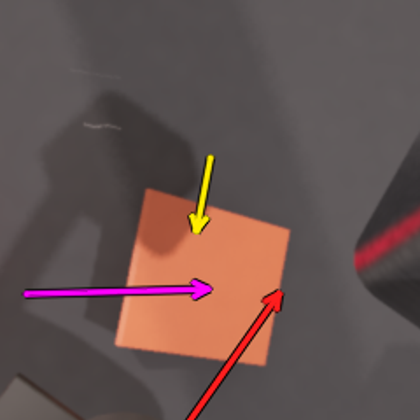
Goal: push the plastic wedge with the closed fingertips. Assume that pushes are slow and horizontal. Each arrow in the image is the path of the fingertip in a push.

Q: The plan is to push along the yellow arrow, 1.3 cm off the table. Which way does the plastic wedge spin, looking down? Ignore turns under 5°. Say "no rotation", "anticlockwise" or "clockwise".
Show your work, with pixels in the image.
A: The push goes from (210, 157) to (196, 230).
In the image, it goes mostly down.
The center of mass is at (186, 279).
The push's line passes through the center of mass.
Pushing down, through the center of mass, slides it with almost no turn.
Answer: no rotation
